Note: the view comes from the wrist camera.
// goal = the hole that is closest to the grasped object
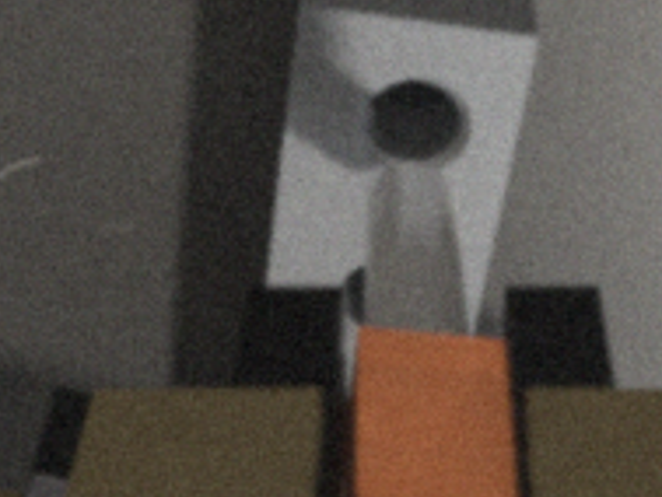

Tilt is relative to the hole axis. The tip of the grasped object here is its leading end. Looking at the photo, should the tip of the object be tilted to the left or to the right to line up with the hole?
To the right.
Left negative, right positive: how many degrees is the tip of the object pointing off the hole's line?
-2.0°
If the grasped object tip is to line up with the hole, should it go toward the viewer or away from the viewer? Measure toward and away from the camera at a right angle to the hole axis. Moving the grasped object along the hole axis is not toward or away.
Toward
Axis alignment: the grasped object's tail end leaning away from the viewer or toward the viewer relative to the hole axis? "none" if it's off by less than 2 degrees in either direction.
none
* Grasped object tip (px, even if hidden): (411, 196)
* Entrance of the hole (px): (412, 126)
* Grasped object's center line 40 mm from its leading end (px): (422, 423)
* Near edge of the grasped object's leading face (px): (411, 166)
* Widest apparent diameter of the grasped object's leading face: 71 px
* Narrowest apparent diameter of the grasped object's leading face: 59 px
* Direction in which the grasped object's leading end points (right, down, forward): [-0.03, -0.55, 0.83]
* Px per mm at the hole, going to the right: 8.1
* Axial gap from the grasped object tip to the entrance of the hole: 7.1 mm
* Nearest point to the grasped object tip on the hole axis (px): (412, 157)
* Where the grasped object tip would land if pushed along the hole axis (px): (411, 164)
